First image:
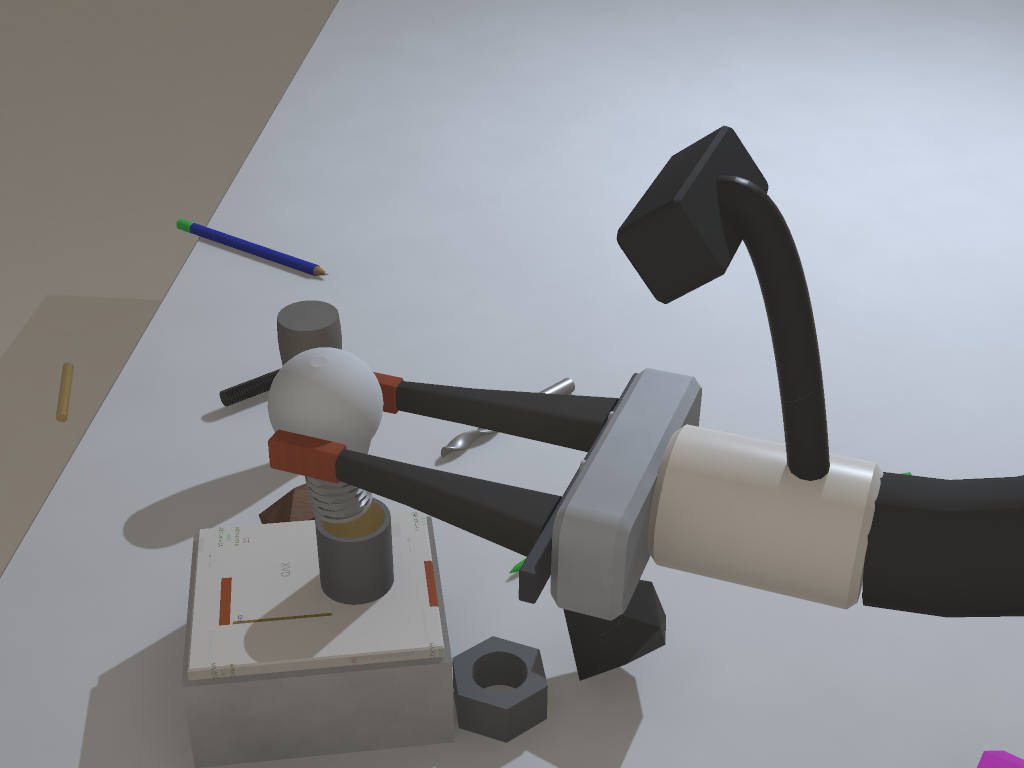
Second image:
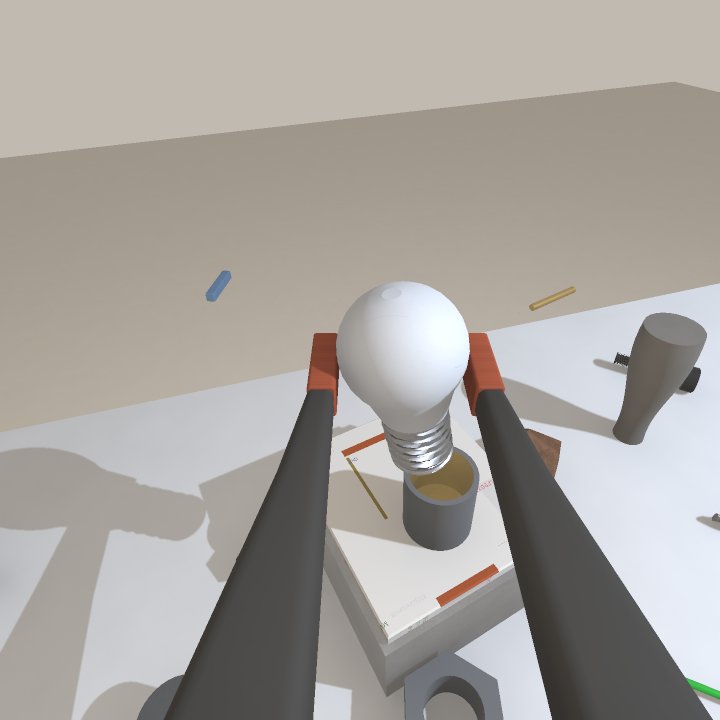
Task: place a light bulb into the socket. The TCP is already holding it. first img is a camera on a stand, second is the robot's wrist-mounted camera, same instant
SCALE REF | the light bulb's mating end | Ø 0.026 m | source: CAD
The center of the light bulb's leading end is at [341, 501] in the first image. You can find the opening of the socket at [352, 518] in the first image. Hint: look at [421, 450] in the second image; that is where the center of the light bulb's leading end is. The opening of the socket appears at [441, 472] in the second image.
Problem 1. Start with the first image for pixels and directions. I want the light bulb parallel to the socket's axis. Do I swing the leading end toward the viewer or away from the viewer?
toward

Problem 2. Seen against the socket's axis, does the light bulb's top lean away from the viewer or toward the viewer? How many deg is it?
toward, 8°

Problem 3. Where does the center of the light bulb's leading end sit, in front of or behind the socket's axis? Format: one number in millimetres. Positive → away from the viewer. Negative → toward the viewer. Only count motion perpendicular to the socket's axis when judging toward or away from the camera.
-7.6

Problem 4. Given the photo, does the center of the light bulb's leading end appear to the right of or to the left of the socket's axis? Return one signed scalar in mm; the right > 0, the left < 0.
-4.1

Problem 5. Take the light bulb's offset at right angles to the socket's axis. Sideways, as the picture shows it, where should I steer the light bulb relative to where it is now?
Further right
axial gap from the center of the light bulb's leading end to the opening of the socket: 14.8 mm
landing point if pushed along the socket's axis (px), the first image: [343, 530]
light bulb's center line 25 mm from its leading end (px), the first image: [334, 458]
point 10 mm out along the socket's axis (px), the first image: [351, 499]

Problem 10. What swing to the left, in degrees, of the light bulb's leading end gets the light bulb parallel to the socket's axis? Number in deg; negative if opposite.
3

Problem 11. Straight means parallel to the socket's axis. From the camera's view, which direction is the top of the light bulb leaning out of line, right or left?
Left
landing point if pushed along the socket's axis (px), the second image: [420, 473]
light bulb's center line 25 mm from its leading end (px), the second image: [413, 407]
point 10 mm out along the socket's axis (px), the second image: [442, 457]
